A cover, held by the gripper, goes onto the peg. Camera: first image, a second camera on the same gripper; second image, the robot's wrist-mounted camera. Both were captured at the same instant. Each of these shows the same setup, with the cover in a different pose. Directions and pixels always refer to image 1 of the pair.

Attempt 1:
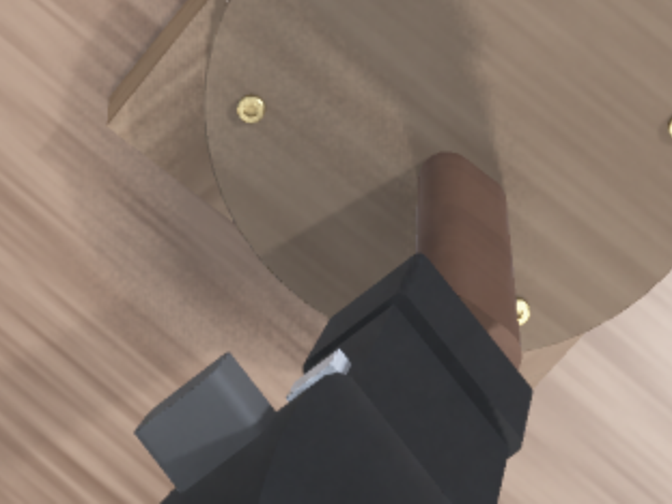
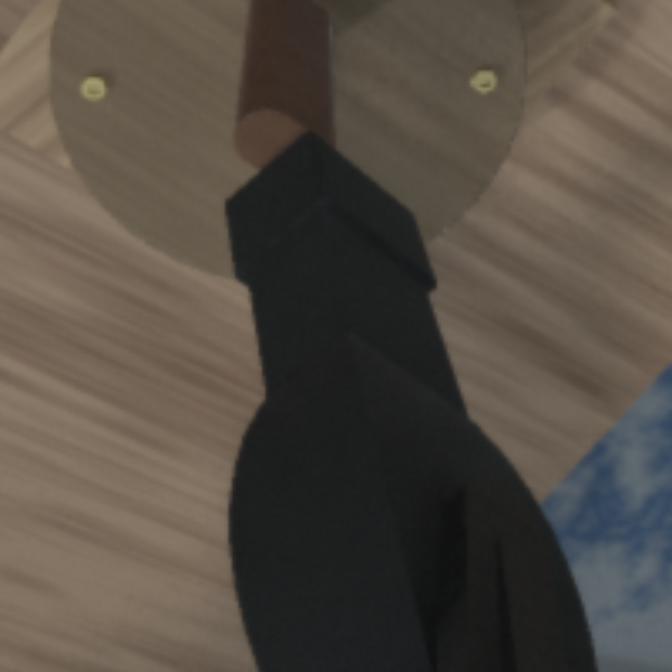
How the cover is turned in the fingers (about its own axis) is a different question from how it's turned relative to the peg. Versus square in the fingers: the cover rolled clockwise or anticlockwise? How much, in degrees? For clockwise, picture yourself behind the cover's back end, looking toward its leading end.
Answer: 11 deg clockwise
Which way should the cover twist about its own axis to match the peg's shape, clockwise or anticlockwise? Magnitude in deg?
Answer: 11 deg anticlockwise
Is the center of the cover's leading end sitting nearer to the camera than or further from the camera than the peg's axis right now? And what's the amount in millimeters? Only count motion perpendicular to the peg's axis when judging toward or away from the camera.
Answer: 3.4 mm nearer
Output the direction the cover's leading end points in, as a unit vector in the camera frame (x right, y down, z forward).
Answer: [0.21, -0.08, 0.97]
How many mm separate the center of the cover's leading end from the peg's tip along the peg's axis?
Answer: 9.9 mm

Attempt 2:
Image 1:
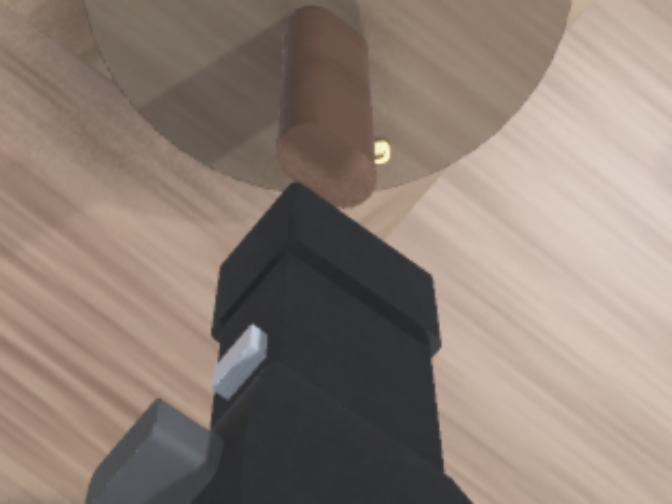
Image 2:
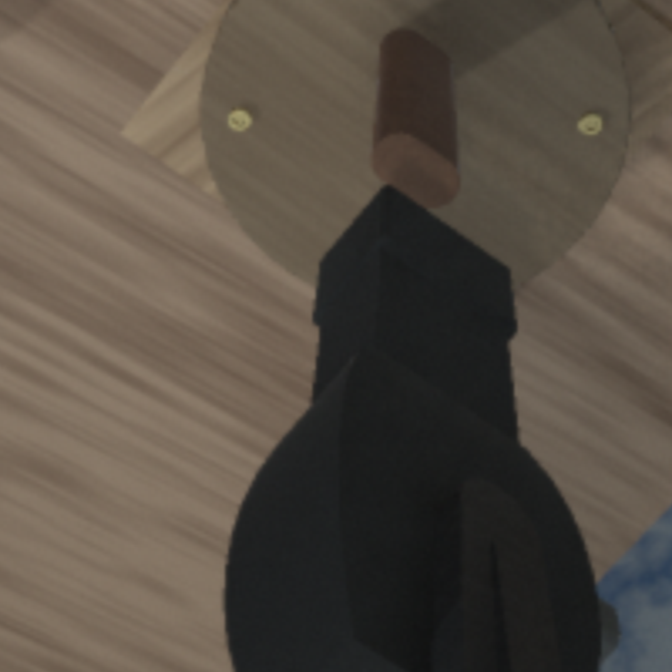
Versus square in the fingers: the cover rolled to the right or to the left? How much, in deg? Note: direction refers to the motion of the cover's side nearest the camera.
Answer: 0 deg
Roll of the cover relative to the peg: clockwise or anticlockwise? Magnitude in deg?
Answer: 0 deg
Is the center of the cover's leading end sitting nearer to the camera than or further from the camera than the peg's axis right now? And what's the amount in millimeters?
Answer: 0.0 mm
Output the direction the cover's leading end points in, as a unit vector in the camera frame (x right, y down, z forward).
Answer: [-0.01, -0.26, 0.97]
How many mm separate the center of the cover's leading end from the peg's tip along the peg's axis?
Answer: 27.8 mm

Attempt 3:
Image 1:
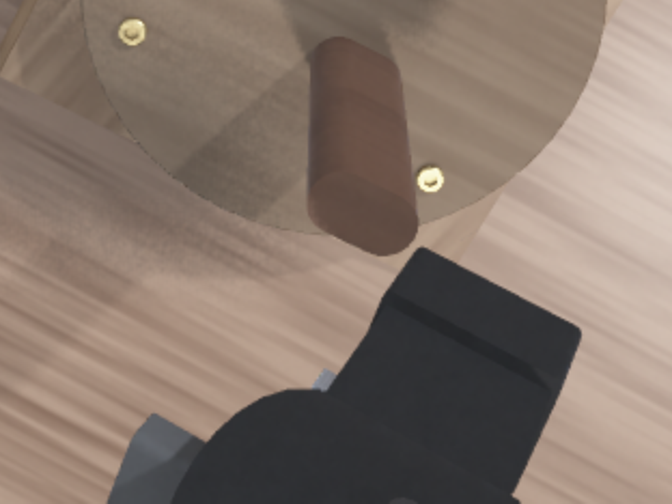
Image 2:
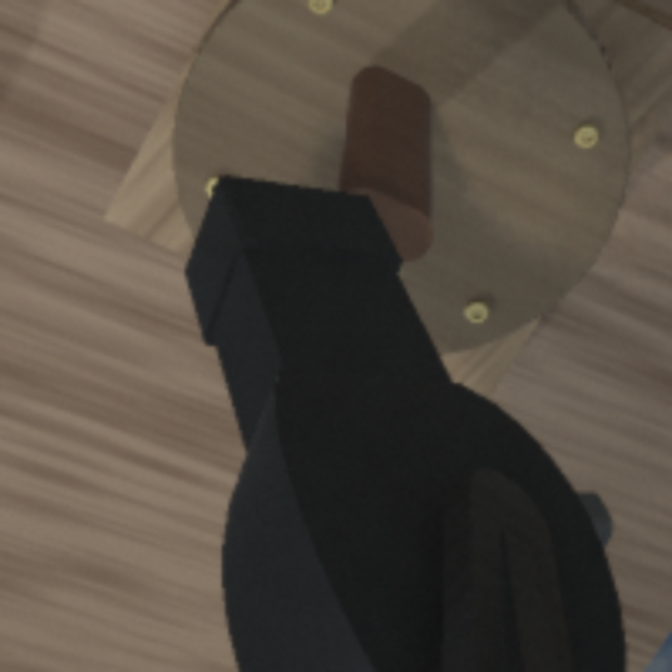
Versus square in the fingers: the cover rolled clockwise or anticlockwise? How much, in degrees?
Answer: 17 deg anticlockwise
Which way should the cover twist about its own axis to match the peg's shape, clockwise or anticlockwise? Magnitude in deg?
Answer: 8 deg clockwise
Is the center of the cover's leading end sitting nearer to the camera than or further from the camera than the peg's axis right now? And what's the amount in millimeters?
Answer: 9.0 mm further
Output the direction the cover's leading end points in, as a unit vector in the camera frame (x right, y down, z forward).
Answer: [0.31, -0.13, 0.94]
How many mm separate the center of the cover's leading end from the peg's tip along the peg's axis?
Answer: 16.2 mm

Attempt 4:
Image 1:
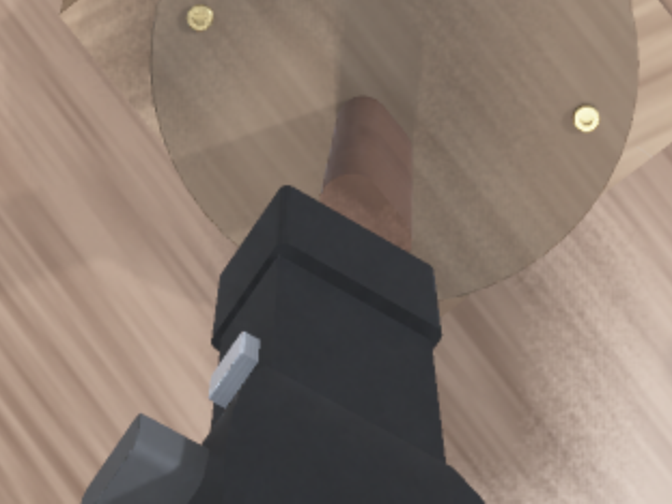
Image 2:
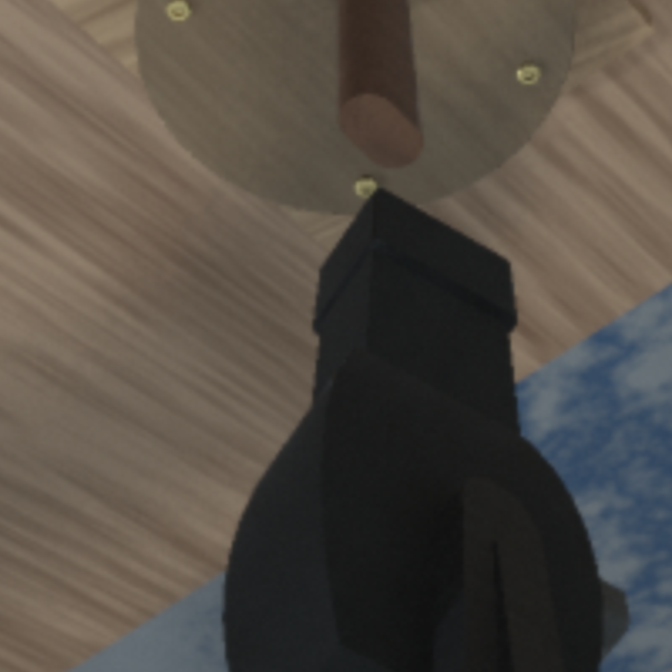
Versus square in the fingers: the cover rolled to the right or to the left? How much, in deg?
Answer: 6 deg left
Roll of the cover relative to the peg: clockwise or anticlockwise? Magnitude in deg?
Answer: 19 deg anticlockwise
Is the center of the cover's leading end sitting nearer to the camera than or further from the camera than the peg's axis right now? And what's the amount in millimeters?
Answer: 2.1 mm nearer
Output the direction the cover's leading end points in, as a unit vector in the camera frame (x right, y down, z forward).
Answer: [-0.01, -0.26, 0.97]
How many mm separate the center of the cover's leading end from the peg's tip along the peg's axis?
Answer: 27.0 mm
